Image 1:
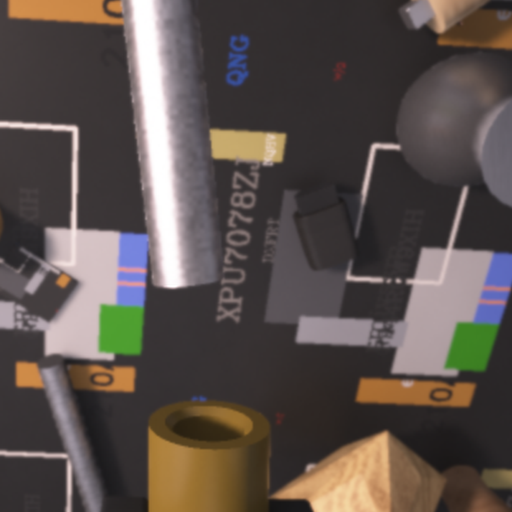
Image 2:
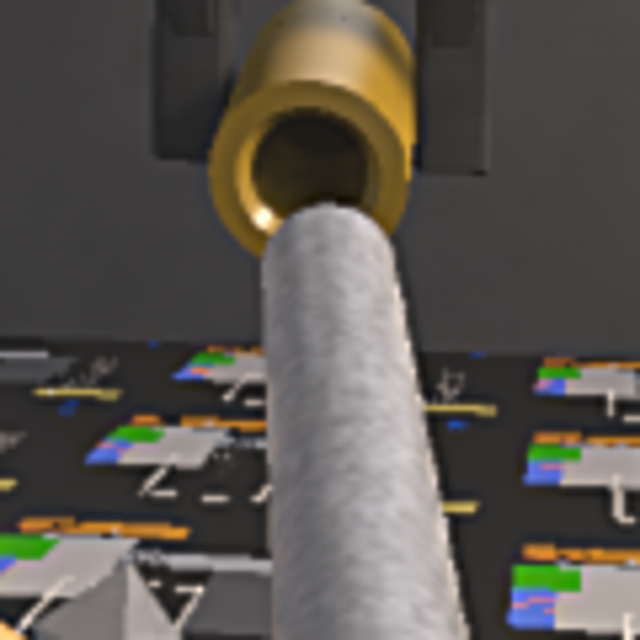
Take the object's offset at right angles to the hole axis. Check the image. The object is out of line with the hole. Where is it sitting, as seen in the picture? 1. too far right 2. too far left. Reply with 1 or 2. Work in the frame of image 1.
2
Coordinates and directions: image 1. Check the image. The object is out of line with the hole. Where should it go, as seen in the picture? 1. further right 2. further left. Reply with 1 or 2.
1
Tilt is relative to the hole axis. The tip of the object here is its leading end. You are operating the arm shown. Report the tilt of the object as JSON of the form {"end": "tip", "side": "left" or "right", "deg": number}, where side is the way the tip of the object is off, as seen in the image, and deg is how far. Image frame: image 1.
{"end": "tip", "side": "right", "deg": 6}
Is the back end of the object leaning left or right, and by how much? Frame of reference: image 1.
Left, 6°
